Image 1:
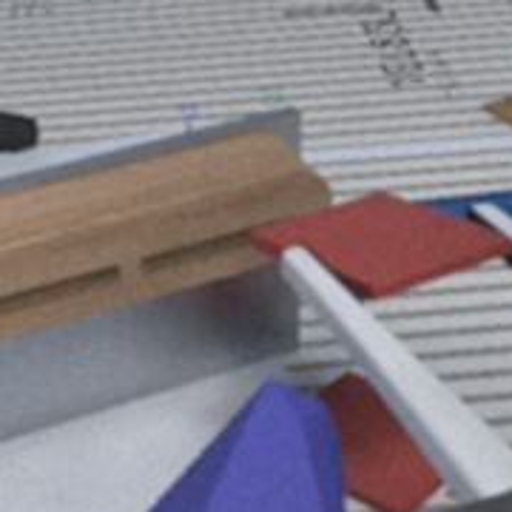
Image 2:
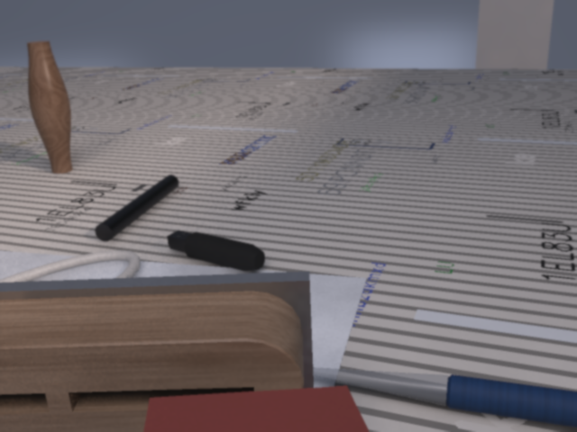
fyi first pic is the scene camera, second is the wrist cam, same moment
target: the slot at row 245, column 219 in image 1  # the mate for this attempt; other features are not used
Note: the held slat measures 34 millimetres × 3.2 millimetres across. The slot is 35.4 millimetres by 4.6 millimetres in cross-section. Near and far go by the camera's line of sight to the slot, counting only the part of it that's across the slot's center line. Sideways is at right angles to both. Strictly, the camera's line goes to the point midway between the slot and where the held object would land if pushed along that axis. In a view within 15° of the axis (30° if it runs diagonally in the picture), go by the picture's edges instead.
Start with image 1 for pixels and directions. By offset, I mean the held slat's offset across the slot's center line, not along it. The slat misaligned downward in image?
No
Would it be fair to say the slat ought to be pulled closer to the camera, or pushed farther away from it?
pulled
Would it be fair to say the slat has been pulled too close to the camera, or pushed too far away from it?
pushed
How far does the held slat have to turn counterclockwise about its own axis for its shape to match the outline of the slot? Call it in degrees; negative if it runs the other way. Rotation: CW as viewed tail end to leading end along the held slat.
3
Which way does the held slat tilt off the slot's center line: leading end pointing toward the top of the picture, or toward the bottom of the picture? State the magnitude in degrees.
13° down
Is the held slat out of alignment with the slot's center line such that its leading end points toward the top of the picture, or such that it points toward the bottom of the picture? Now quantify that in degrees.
13° down
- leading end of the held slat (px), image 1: [315, 217]
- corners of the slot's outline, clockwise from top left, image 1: [140, 258], [295, 214], [295, 234], [141, 277]
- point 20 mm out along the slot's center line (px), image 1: [263, 292]
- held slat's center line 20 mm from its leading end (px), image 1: [378, 242]
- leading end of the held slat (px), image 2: [250, 399]
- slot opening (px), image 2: [162, 399]
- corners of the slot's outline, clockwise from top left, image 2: [68, 392], [254, 386], [255, 407], [72, 412]
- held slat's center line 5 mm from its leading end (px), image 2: [252, 414]
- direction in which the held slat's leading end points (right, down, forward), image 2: [-0.12, -0.19, 0.97]
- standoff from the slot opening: 9 mm
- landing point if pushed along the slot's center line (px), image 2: [253, 370]
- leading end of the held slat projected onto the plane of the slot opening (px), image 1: [295, 198]
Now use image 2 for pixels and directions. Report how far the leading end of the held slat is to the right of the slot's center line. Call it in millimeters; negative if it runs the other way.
16
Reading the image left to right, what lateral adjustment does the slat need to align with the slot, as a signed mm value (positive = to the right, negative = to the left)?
-16 mm
